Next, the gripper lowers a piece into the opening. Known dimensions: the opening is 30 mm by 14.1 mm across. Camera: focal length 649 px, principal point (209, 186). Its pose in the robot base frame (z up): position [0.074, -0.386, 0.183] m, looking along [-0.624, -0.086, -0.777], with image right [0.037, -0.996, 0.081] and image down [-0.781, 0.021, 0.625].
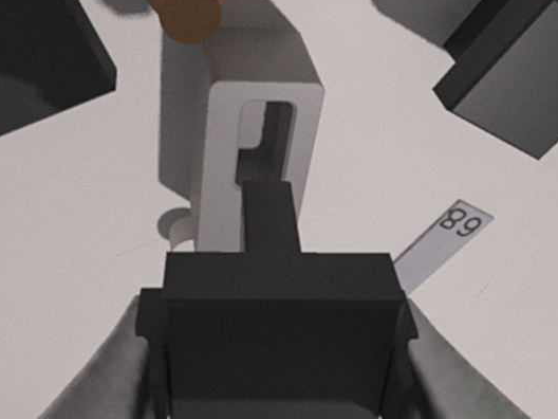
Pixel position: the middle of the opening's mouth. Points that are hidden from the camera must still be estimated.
(263, 148)
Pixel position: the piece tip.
(263, 231)
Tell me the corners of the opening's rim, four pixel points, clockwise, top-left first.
(244, 102), (295, 103), (280, 189), (234, 188)
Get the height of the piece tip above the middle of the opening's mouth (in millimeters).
46.8 mm
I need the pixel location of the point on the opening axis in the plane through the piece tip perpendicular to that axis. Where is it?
(292, 266)
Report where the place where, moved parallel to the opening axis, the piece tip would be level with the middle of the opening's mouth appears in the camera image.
(239, 115)
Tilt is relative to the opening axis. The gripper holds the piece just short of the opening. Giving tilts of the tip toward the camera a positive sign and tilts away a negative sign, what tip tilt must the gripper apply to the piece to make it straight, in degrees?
+6°
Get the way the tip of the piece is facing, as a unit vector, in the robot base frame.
[-0.08, -0.10, -0.99]
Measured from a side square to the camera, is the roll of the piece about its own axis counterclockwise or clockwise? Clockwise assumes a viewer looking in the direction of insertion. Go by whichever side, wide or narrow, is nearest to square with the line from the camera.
Clockwise
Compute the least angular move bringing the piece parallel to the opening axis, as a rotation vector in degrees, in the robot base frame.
[6, -5, 0]
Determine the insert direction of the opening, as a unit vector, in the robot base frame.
[0.00, 0.00, -1.00]
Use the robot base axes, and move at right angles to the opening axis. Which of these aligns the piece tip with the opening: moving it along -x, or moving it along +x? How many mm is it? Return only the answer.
-x, 11.2 mm
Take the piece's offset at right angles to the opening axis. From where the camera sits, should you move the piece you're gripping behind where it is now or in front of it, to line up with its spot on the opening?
Behind
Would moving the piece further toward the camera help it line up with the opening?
No
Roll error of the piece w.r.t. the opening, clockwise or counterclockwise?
Counterclockwise
